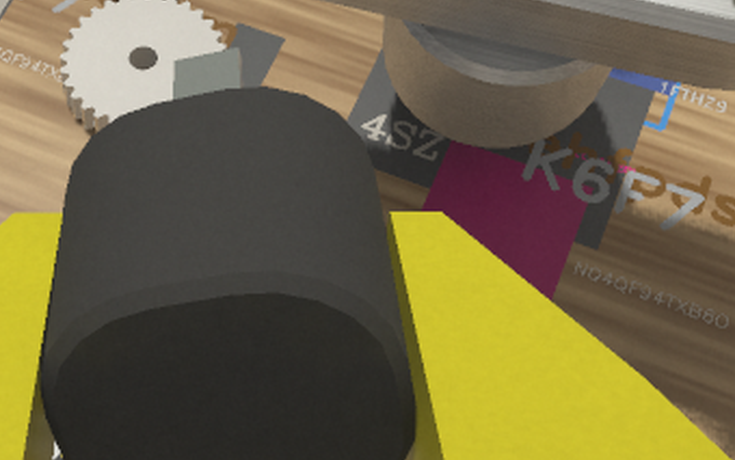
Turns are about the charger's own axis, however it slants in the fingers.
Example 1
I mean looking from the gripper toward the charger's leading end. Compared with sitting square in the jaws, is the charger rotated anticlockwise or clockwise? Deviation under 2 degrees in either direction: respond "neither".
Anticlockwise
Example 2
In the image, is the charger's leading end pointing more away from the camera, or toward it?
Away
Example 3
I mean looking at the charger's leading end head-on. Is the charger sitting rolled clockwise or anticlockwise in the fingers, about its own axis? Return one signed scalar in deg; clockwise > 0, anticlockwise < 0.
13
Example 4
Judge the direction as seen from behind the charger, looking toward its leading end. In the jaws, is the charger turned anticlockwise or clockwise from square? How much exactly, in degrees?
13 degrees anticlockwise
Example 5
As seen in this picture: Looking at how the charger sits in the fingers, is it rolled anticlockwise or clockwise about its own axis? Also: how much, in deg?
13 degrees anticlockwise
